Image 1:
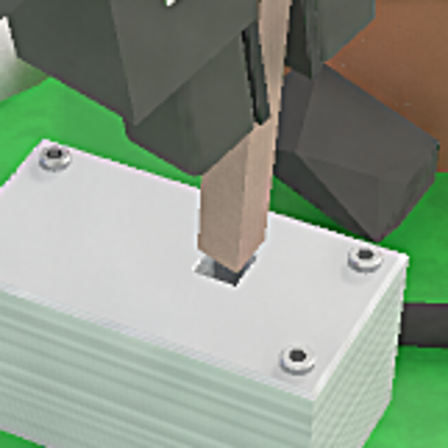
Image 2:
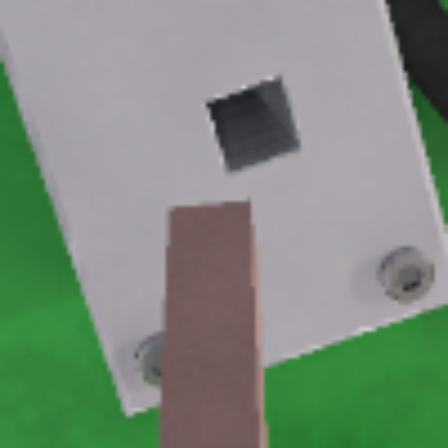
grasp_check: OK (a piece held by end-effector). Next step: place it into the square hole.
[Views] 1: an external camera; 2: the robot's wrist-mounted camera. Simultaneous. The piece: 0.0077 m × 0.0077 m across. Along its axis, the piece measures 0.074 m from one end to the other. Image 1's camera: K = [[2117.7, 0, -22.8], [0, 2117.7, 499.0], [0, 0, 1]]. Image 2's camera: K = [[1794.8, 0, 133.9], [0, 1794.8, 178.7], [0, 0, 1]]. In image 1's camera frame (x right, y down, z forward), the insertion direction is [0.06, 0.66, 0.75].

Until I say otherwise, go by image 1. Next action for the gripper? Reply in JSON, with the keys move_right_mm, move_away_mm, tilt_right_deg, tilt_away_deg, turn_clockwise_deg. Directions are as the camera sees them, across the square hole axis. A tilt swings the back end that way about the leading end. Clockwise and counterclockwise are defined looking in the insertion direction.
{"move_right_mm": -1.0, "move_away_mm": 9.5, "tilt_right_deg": -1, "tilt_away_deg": 15, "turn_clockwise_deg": -9}

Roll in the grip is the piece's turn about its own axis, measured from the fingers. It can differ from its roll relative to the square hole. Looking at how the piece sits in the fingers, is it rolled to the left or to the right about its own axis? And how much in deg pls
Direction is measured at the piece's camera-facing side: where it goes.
6° right

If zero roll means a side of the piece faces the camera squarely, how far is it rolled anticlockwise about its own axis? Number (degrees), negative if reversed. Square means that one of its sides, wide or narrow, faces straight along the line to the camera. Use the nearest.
-32

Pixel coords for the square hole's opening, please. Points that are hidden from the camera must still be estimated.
(224, 263)

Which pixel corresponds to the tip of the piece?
(231, 244)

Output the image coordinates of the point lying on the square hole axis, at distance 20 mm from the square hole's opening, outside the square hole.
(228, 169)

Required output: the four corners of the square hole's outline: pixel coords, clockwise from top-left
(213, 242), (256, 256), (235, 284), (192, 270)

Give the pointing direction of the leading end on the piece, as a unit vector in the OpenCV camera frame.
[0.06, 0.44, 0.90]

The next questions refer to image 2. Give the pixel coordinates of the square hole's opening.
(254, 126)

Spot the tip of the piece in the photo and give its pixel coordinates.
(214, 239)

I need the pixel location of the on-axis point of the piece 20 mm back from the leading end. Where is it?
(214, 362)

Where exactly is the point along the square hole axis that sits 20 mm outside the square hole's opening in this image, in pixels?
(302, 189)

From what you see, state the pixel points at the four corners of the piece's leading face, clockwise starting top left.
(168, 207), (251, 200), (259, 270), (178, 277)

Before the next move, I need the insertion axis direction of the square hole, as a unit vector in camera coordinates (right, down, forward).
[-0.15, -0.31, 0.94]

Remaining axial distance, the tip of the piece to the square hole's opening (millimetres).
12.6 mm

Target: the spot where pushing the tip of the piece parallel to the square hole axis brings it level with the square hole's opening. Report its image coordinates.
(190, 196)

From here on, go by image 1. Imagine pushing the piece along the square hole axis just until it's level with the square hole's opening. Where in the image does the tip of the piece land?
(228, 302)

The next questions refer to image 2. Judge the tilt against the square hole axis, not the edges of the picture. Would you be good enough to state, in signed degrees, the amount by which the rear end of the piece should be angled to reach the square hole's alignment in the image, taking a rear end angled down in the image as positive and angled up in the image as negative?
-11°

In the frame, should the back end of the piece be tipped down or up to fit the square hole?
up
